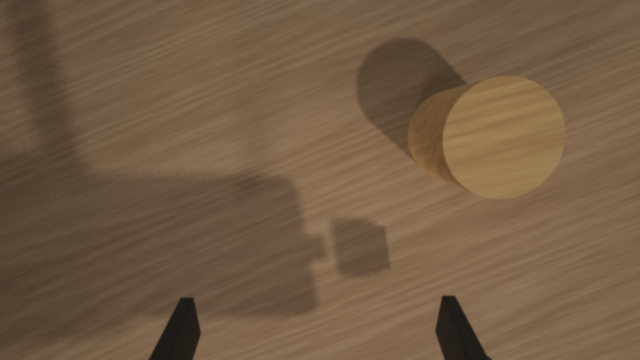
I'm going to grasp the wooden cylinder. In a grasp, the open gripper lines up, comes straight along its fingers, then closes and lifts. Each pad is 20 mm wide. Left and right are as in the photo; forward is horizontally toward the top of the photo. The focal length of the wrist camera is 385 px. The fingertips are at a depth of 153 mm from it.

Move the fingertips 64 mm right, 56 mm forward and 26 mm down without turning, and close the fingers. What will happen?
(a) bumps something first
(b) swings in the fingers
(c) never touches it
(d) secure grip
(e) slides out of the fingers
d

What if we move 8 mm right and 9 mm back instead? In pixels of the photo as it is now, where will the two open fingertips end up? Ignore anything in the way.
(219, 336) and (457, 334)

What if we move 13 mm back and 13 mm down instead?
(207, 330) and (428, 328)
